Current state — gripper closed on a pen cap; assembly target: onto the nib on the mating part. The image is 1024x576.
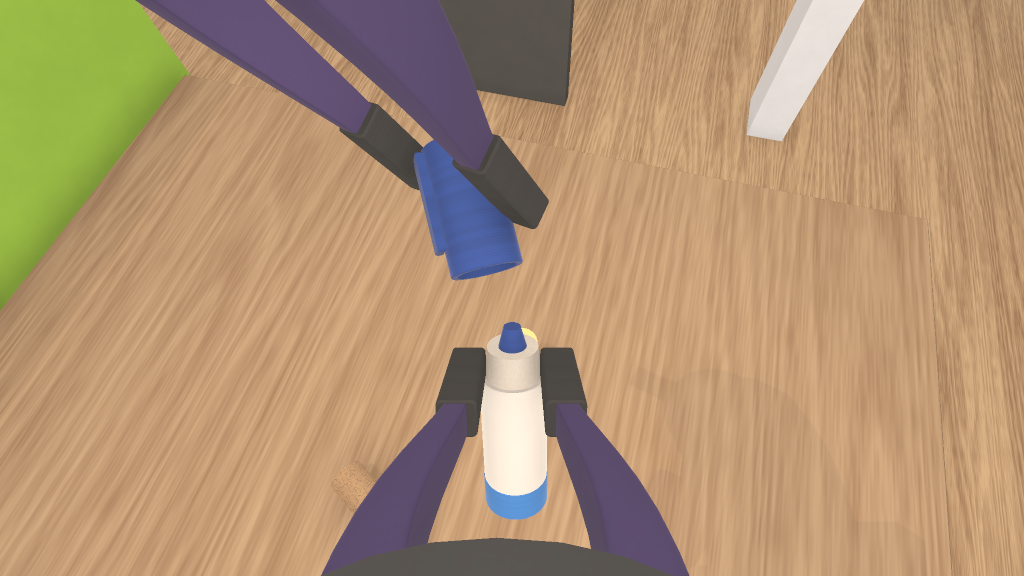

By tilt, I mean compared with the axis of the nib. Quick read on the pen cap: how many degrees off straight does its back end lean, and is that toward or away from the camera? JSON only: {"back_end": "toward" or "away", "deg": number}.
{"back_end": "away", "deg": 30}

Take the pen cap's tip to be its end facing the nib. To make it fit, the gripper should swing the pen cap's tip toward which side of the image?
Left

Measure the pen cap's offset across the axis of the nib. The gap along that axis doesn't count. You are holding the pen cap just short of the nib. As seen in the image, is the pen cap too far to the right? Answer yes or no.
No

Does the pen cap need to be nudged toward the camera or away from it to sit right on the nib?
Toward it

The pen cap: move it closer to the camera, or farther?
Closer

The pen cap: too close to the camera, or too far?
Too far
